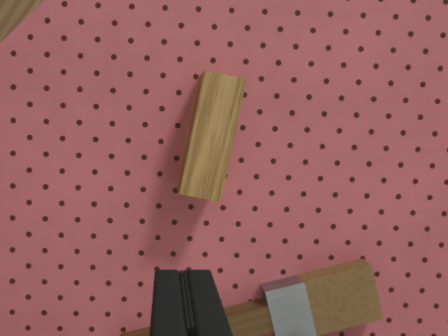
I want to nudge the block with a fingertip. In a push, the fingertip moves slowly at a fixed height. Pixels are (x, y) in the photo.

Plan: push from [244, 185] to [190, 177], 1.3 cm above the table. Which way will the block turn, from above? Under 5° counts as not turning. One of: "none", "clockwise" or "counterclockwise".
clockwise
